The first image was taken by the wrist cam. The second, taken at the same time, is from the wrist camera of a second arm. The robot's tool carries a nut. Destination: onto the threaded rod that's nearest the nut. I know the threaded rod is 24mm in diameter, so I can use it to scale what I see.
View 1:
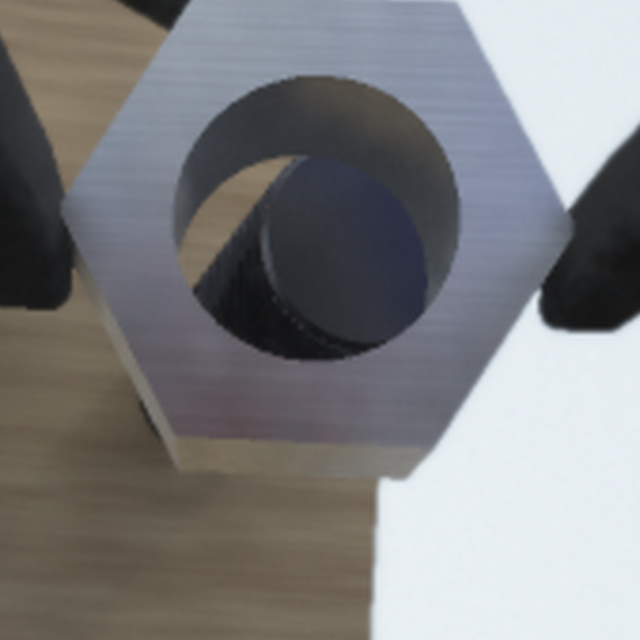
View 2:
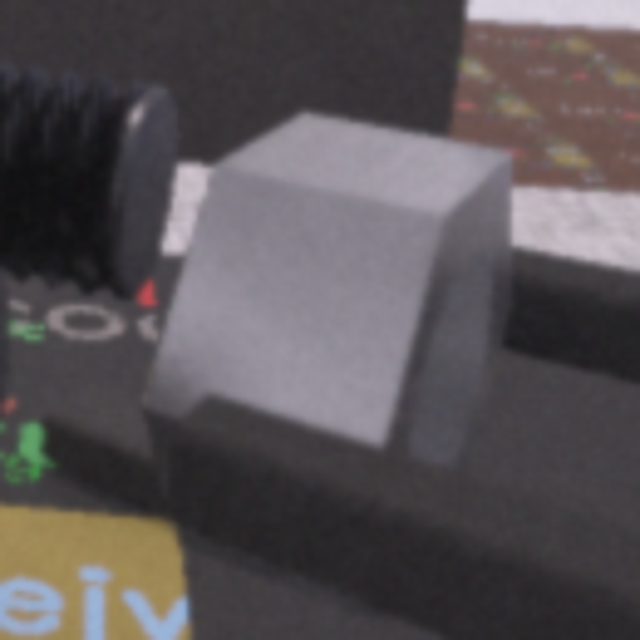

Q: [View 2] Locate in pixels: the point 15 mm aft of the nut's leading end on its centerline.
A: (392, 365)
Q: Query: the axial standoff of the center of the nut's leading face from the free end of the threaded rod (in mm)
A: 12.4
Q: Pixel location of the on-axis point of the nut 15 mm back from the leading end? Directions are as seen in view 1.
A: (311, 236)
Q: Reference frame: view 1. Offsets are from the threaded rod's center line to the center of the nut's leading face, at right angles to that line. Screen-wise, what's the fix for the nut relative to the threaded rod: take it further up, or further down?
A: Take it further up on the screen.
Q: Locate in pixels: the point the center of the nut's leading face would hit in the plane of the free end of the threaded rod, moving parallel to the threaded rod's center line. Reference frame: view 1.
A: (272, 309)
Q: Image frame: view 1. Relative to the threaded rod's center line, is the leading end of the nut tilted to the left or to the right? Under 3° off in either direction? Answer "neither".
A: Right
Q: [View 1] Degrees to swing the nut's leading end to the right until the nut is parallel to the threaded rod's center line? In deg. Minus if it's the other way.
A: -11
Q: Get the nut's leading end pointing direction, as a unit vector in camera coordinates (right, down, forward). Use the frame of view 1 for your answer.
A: [0.03, 0.01, 1.00]
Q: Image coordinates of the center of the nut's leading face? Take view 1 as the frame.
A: (301, 280)
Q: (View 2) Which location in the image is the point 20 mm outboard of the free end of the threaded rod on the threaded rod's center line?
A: (344, 227)
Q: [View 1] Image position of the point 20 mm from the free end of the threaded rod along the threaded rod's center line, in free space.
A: (429, 184)
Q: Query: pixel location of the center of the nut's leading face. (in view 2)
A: (240, 323)
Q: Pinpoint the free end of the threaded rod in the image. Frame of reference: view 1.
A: (368, 240)
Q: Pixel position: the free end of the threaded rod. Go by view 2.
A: (151, 195)
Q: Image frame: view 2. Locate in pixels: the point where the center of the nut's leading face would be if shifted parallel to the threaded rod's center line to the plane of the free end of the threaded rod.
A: (119, 299)
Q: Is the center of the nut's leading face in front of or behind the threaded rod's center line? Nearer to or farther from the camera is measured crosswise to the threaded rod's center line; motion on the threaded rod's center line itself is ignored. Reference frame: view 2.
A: In front
